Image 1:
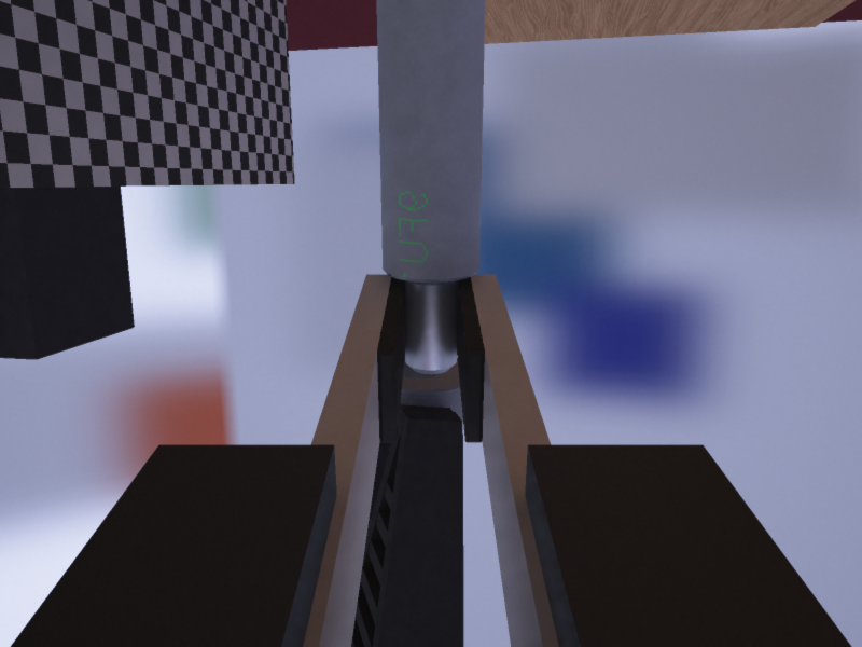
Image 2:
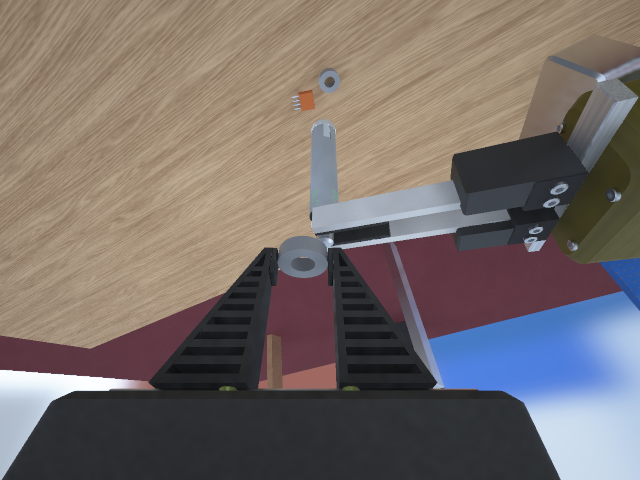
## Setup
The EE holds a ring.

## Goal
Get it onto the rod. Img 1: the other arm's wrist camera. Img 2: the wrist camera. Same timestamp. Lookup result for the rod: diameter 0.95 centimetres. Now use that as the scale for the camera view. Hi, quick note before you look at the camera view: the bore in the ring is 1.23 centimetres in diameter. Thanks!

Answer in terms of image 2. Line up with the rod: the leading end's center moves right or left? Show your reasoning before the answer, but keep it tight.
Leading end at [303, 251], rod at [324, 245]
Gap along the axis ≈ 4.1 mm
Pushed straight on, it lands at [303, 244]
Its miss has a component of 21.0 px left
Scale that way ≈ 1.9 px/mm
Offset = 21.0 / 1.9 = 11.1 mm
Final answer: Right
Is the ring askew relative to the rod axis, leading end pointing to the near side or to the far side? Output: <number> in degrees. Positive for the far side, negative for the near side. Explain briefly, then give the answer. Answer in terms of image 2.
If it were straight, the ring would be seen about 58° from end-on
It's seen about 53° from end-on
Its back end leans 58 - 53 = 5° to the near side, so its leading end points to the far side
Final answer: +5
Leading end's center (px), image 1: [411, 366]
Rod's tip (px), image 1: [430, 367]
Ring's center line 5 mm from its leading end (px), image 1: [409, 389]
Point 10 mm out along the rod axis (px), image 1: [430, 416]
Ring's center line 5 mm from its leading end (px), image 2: [303, 259]
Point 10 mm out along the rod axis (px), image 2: [324, 261]
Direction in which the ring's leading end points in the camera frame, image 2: [0.00, -0.77, 0.64]
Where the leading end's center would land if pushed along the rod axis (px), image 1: [411, 347]
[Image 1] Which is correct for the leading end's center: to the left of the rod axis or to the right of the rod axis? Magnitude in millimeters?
Left, 3.7 mm
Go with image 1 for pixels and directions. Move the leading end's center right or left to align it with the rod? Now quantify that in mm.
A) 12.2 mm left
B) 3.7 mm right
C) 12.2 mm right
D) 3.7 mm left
B
